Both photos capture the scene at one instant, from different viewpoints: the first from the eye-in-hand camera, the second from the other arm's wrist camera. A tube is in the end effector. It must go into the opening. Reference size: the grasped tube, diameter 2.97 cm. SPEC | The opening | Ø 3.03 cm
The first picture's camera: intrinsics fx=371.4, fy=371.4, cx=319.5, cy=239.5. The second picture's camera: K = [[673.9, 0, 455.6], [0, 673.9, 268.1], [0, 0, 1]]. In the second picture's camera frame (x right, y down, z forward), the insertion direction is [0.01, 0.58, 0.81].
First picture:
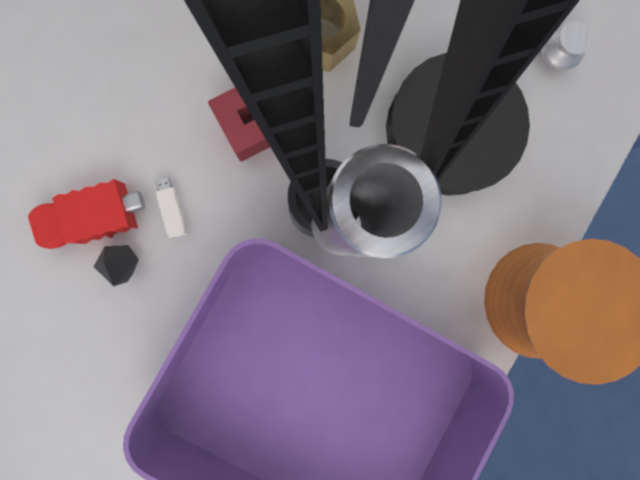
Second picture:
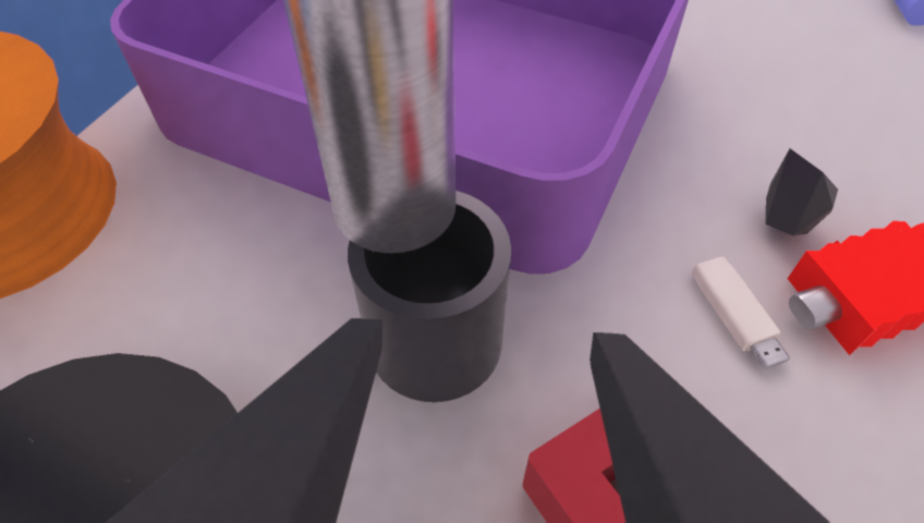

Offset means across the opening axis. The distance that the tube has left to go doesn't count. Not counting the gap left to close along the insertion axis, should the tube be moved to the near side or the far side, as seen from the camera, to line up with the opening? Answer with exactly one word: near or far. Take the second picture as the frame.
near
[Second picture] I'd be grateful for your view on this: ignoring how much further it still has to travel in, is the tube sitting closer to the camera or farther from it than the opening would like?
farther
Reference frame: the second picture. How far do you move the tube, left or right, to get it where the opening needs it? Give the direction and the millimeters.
7.1 mm right
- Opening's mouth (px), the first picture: x=325, y=196
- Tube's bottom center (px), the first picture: x=341, y=225
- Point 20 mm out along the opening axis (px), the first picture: x=329, y=189
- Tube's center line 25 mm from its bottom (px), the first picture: x=349, y=220
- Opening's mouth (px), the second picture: x=429, y=248
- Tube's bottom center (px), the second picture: x=394, y=204
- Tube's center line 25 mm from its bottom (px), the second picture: x=385, y=127
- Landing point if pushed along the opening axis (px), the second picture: x=394, y=204
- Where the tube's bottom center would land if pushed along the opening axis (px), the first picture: x=341, y=225
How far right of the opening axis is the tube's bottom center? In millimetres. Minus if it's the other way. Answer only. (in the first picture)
+7.8
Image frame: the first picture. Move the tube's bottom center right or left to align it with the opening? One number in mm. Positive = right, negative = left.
-7.8
